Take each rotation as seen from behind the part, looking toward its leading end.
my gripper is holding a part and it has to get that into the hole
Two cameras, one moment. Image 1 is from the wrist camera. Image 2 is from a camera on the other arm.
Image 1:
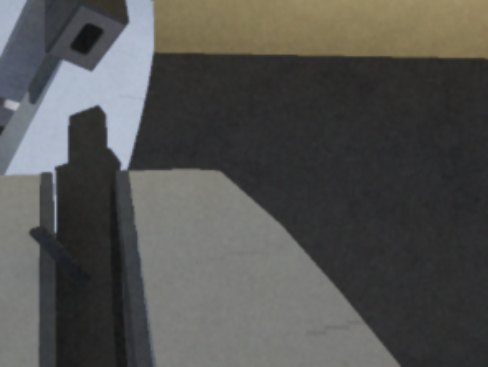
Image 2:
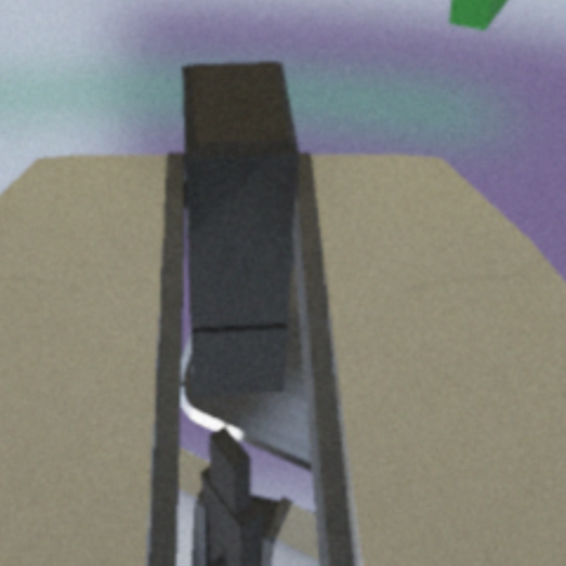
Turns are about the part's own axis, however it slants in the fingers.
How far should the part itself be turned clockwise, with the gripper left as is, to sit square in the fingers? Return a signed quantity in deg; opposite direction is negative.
28
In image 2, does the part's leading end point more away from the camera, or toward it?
toward
